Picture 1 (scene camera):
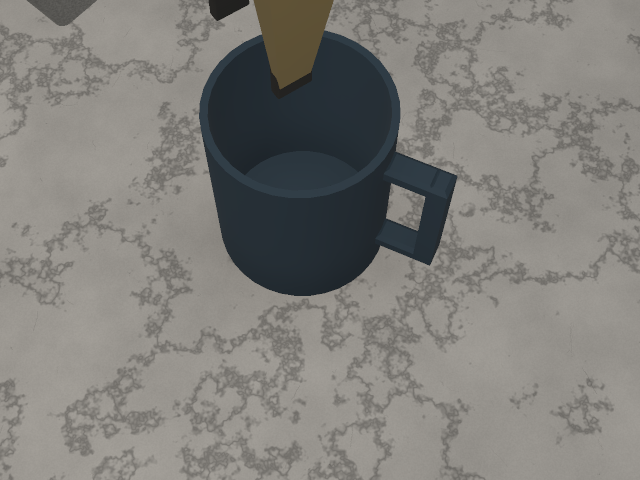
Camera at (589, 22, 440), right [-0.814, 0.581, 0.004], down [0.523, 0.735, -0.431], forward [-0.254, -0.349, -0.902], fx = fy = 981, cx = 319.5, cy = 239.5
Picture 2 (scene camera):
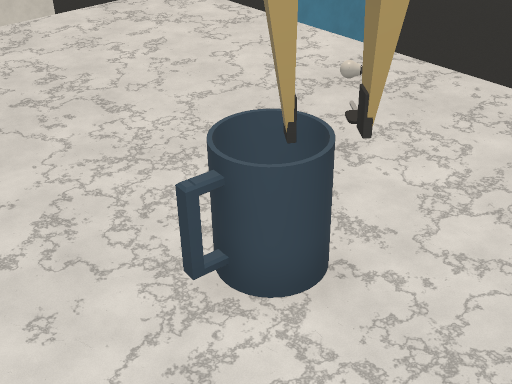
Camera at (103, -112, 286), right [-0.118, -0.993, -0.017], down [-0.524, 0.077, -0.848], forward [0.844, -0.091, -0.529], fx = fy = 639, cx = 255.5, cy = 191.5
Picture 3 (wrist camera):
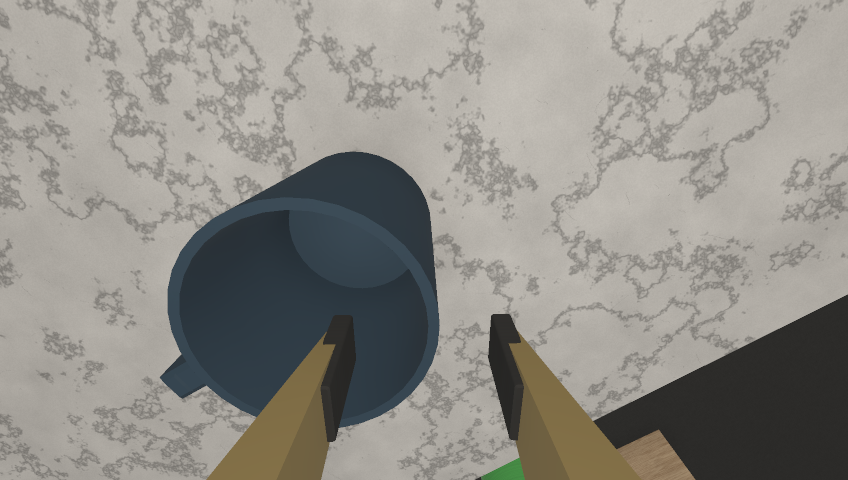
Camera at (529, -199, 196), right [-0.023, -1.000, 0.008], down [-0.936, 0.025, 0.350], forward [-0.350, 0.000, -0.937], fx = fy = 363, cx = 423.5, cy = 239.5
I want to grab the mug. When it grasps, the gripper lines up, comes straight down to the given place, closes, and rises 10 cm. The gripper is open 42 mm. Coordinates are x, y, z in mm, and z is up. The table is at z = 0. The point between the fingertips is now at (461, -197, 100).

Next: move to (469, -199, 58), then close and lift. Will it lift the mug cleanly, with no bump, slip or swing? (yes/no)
yes

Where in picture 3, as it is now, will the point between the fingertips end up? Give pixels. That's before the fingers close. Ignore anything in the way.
(425, 259)

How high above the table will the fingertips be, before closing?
58 mm

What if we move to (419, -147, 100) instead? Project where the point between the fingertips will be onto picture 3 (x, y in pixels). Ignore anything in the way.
(282, 441)

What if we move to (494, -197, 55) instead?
(419, 198)

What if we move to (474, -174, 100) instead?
(344, 303)

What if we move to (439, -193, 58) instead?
(412, 321)

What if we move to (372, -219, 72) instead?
(471, 461)

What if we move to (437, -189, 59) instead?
(404, 326)

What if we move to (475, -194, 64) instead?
(412, 251)

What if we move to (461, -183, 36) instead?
(391, 257)
